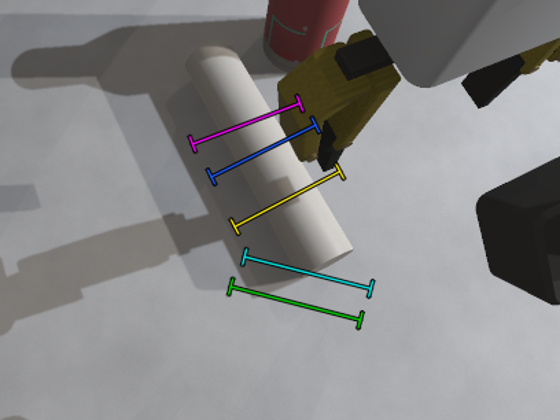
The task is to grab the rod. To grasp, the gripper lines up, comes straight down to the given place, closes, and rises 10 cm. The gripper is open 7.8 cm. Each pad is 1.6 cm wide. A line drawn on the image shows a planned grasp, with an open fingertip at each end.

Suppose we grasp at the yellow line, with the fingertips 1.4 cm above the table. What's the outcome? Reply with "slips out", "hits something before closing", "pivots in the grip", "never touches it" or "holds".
holds
